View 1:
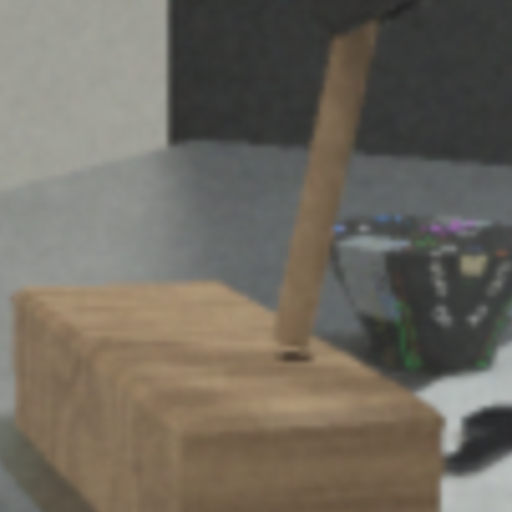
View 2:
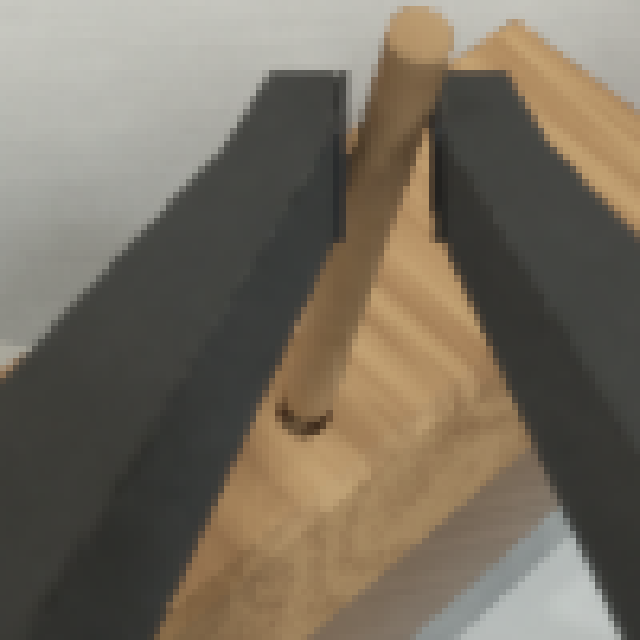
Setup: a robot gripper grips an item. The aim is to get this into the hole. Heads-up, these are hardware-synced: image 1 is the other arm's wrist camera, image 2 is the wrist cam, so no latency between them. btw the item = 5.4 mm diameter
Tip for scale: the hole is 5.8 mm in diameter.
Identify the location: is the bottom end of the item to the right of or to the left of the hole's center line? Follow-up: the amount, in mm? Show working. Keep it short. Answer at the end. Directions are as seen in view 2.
Tip at [308, 395], hole at [304, 411]
Gap along the axis ≈ 1.7 mm
Pushed straight in, it lands at [308, 404]
Its miss has a component of 5.0 px to the right
Scale that way ≈ 9.75 px/mm
Offset = 5.0 / 9.75 = 0.5 mm
Final answer: 0.5 mm right

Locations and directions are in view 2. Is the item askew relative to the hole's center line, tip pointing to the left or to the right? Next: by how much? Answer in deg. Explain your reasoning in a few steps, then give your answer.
Tip at [308, 395]
50 mm back along its center line: [390, 134]
If it were straight, that would be at [291, 62]
The difference has a component of 92.8 px to the right
At about 12.03 px/mm, that's 92.8 / 12.03 = 7.7 mm
Its upper end leans asin(7.7 / 50) = 9° that way, so its tip points to the left
Final answer: 9 deg left

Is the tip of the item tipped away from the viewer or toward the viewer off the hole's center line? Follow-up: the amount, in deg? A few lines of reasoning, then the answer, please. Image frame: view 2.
Tip at [308, 395]
50 mm back along its center line: [390, 134]
If it were straight, that would be at [291, 62]
The difference has a component of 68.1 px toward the viewer
At about 9.12 px/mm, that's 68.1 / 9.12 = 7.5 mm
Its upper end leans asin(7.5 / 50) = 9° that way, so its tip points away from the viewer
Final answer: 9 deg away
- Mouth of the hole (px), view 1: [294, 356]
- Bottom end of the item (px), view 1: [290, 344]
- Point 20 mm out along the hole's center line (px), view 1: [297, 214]
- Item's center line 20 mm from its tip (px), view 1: [319, 203]
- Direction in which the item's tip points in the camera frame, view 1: [-0.23, 0.95, 0.22]
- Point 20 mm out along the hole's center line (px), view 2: [298, 295]
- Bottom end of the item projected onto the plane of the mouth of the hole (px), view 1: [289, 355]
